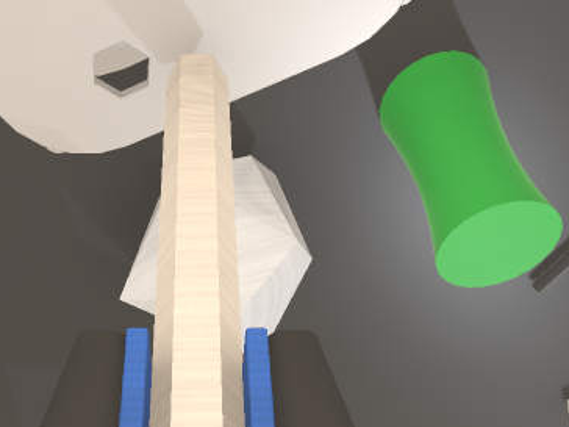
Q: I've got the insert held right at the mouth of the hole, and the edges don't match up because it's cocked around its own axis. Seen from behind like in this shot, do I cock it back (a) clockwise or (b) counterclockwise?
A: b
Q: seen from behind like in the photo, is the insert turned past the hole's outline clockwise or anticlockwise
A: clockwise
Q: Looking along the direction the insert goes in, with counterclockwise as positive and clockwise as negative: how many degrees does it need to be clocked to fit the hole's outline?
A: 22°
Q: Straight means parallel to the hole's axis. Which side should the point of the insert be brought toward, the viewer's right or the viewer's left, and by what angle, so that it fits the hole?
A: The viewer's left, 4°
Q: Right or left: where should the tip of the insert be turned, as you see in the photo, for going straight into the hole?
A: left
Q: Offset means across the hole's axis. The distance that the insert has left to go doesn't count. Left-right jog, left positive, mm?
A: 12.7 mm
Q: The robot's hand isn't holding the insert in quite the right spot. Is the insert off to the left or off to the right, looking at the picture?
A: It's off to the right.
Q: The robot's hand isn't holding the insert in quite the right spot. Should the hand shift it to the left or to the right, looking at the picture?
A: It should shift it to the left.
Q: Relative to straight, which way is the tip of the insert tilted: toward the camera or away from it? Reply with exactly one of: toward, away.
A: away
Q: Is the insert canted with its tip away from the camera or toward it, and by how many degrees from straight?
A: Tip away from the camera, 3°
